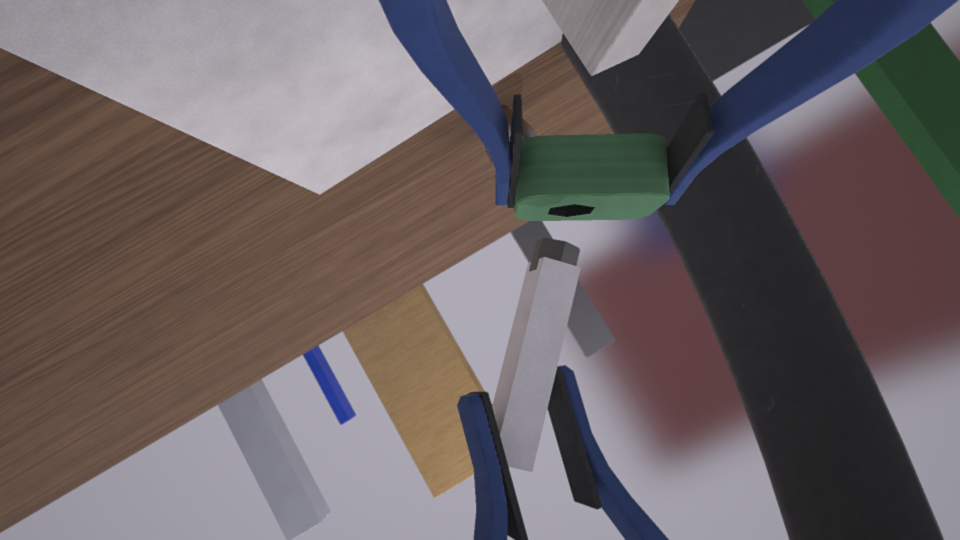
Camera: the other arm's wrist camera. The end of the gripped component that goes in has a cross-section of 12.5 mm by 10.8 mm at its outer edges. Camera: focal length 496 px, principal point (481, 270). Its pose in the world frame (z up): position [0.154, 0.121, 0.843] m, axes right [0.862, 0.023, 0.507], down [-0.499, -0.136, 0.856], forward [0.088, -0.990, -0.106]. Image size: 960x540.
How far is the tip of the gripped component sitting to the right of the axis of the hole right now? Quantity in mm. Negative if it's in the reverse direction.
-3.7
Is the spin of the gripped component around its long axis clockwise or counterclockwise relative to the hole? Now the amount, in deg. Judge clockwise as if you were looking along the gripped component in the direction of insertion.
Clockwise, 12 deg
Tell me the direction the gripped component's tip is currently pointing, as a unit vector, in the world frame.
[0.71, 0.01, -0.71]
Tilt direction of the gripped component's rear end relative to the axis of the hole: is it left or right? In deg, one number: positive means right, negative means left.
-15
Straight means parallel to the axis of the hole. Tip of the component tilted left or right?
Right
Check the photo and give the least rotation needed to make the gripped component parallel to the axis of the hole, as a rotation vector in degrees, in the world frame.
[-1, 15, 0]
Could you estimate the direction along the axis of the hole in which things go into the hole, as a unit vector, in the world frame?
[0.50, 0.00, -0.87]
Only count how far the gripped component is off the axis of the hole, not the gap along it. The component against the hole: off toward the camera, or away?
toward the camera
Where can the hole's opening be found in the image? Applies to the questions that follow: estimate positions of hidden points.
(570, 210)
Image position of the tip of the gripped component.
(558, 244)
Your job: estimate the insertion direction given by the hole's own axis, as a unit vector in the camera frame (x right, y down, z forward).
[-0.01, -0.99, 0.14]
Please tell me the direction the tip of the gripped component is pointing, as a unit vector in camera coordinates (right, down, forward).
[0.25, -0.96, 0.13]
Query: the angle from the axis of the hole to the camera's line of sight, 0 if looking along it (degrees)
76 deg
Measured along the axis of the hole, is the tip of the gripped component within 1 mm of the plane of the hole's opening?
No
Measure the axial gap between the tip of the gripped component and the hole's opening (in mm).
9.9 mm
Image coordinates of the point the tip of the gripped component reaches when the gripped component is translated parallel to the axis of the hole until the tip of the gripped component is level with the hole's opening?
(557, 208)
